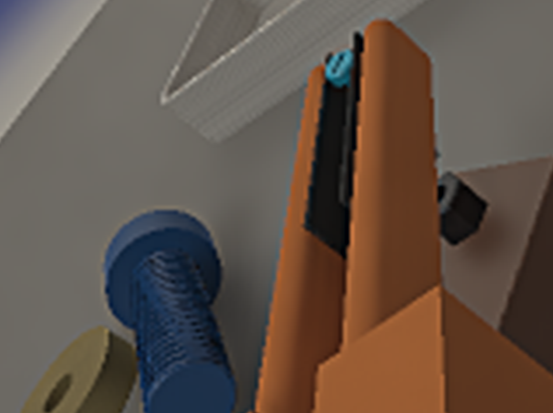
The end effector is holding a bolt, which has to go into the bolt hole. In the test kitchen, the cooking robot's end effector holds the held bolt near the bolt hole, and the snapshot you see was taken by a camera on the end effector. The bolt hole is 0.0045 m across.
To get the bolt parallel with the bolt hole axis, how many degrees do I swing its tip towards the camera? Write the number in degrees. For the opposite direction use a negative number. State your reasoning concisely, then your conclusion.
If it were straight, the bolt would be seen about 61° from end-on
It's seen about 52° from end-on
Its back end leans 61 - 52 = 9° closer to the camera, so its tip points farther from the camera
=> 9
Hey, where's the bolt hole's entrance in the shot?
(436, 195)
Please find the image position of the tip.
(432, 157)
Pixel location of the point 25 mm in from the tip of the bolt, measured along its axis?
(342, 66)
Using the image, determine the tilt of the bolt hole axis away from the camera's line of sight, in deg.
60°
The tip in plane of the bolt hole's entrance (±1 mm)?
No
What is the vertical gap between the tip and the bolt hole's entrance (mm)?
6.1 mm
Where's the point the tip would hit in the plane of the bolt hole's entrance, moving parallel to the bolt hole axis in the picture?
(455, 177)
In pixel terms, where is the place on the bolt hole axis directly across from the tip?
(413, 175)
